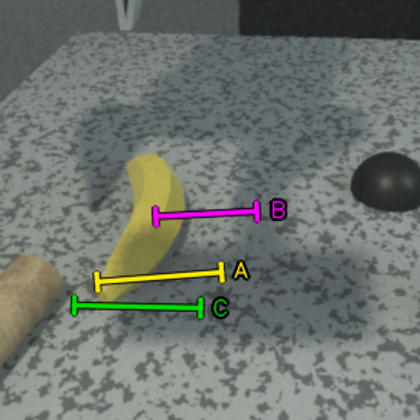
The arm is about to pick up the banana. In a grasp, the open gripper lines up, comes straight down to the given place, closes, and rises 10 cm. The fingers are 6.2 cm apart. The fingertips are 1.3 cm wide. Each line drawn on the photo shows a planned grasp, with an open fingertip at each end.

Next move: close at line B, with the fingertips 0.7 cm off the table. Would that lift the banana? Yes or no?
No
